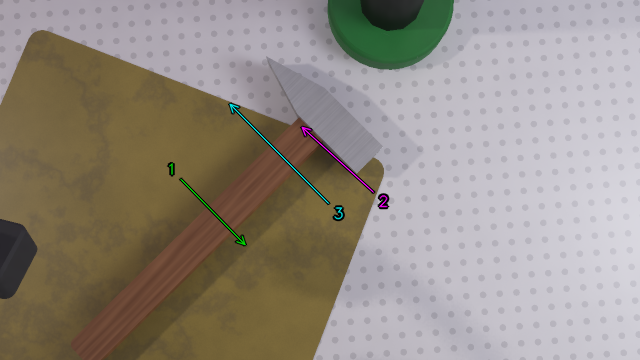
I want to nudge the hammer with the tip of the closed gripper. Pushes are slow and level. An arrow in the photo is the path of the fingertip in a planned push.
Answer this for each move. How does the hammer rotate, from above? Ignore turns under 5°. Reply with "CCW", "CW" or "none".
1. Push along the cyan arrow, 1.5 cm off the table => CW
